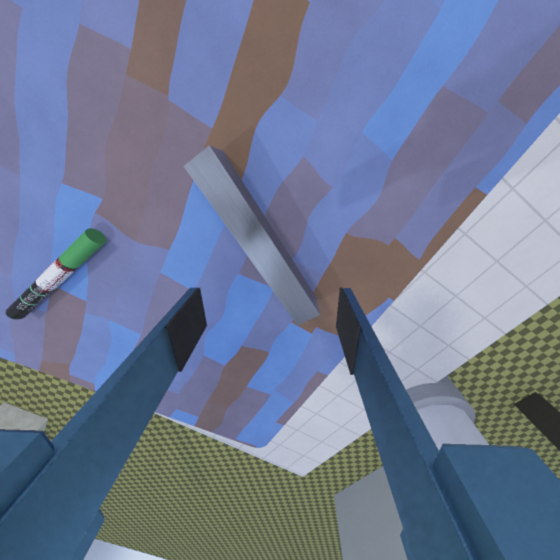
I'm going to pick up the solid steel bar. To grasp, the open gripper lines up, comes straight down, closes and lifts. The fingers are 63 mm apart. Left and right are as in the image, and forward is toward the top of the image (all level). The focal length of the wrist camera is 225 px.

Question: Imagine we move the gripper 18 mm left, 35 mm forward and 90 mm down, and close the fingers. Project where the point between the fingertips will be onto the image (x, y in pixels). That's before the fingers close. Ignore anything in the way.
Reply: (255, 207)

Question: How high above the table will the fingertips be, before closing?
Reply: 13 mm

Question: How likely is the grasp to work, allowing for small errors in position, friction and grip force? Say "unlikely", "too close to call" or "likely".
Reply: too close to call
